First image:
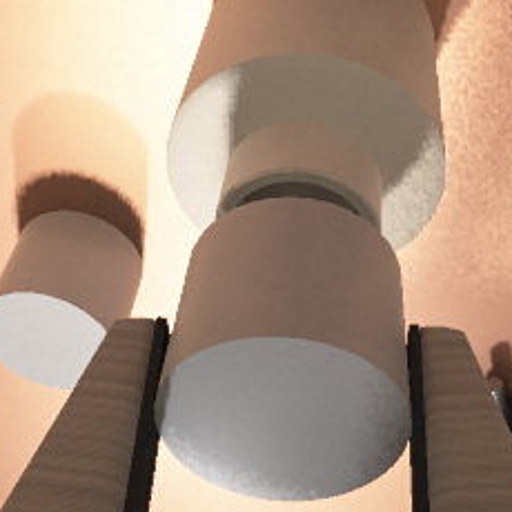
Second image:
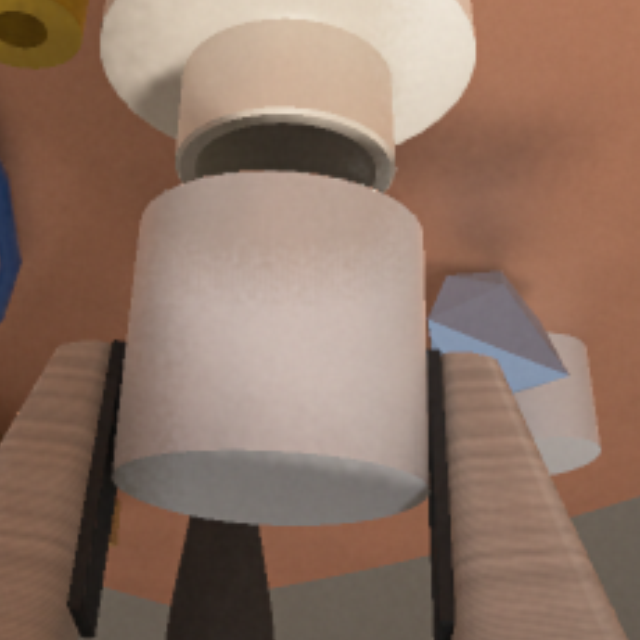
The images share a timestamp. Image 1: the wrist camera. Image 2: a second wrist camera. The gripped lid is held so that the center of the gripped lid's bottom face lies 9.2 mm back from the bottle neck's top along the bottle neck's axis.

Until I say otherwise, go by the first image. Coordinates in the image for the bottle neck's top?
(297, 234)
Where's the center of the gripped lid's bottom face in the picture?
(294, 281)
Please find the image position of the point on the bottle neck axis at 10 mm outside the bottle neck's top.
(292, 277)
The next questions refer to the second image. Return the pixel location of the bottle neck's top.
(285, 173)
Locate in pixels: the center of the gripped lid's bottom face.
(281, 235)
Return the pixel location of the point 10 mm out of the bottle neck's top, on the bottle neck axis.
(284, 247)
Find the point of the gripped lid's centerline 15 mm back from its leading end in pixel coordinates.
(276, 360)
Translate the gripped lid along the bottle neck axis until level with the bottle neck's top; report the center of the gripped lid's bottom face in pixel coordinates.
(282, 167)
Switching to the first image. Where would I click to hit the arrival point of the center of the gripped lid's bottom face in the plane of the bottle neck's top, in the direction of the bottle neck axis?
(298, 241)
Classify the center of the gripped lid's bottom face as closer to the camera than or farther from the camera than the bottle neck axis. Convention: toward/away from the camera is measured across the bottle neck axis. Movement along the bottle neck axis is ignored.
farther
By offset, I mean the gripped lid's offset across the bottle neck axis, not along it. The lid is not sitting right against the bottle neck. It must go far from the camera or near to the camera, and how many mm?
Near to the camera, by 1 mm.
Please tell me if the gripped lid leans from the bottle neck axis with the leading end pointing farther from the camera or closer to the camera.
farther
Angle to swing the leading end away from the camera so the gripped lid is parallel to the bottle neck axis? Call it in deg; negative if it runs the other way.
-4
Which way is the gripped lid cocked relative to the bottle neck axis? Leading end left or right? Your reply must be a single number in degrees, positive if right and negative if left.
-1
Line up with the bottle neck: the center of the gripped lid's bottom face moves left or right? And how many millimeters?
0 mm
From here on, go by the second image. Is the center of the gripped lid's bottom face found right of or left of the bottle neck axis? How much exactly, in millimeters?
0 mm
